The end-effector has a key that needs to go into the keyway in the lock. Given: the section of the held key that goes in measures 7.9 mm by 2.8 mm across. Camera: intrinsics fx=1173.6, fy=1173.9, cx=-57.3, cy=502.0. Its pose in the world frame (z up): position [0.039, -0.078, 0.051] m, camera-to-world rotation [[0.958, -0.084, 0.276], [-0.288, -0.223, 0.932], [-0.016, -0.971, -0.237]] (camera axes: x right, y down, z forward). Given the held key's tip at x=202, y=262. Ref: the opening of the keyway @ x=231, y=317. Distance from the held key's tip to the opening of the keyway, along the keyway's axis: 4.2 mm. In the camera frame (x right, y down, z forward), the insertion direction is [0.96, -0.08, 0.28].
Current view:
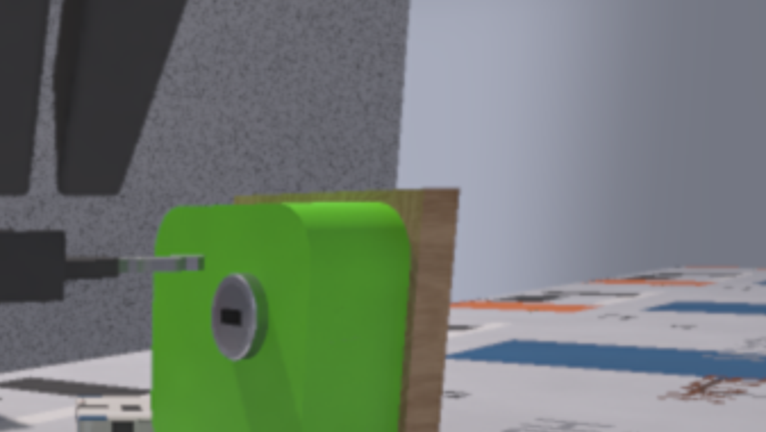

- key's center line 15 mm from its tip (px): x=135, y=265
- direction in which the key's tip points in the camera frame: [0.97, -0.08, 0.23]
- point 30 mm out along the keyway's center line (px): x=99, y=323
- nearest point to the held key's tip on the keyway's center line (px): x=213, y=317
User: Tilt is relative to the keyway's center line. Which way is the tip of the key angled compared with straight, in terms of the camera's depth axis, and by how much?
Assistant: Toward the camera, 2.9°
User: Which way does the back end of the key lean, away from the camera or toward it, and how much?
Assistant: Away from the camera, 2.9 degrees.
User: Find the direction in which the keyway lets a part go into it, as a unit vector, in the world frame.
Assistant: [1.00, 0.00, 0.00]
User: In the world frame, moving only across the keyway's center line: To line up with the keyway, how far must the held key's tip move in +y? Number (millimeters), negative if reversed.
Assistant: -5.5
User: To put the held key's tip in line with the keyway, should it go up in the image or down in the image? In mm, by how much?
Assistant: 11.4 mm down
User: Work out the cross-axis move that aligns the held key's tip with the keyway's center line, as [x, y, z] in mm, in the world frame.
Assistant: [0.0, -5.5, -11.1]
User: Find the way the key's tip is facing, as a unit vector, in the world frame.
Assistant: [1.00, -0.05, 0.01]
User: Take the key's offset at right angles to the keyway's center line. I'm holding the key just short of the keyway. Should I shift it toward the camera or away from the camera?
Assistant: I should shift it toward the camera.
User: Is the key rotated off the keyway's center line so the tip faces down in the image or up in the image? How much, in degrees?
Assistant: 0.2° up
